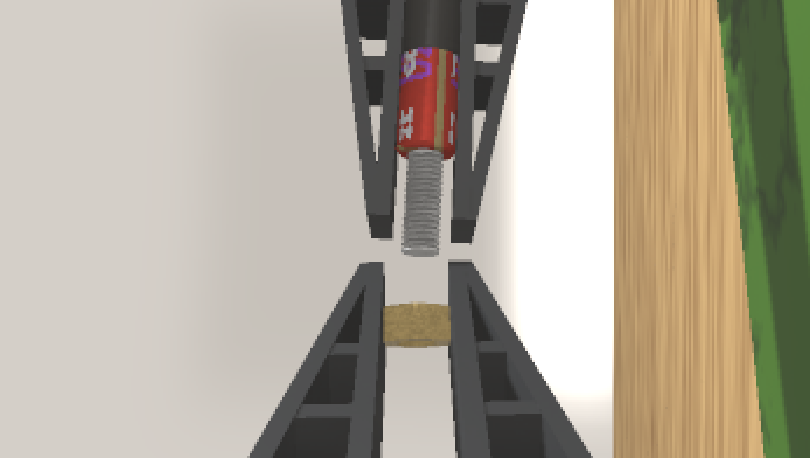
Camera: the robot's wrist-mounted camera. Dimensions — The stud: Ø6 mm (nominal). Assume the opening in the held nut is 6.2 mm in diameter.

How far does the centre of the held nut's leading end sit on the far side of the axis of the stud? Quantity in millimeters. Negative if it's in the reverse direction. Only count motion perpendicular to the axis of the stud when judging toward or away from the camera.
0

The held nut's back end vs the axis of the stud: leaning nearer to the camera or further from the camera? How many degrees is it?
0 degrees
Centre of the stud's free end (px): [420, 253]
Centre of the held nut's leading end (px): [416, 308]
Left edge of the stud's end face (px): [401, 252]
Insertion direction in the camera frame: [0.05, -0.92, 0.40]
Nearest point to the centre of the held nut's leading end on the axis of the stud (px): [417, 308]
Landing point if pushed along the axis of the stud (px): [419, 253]
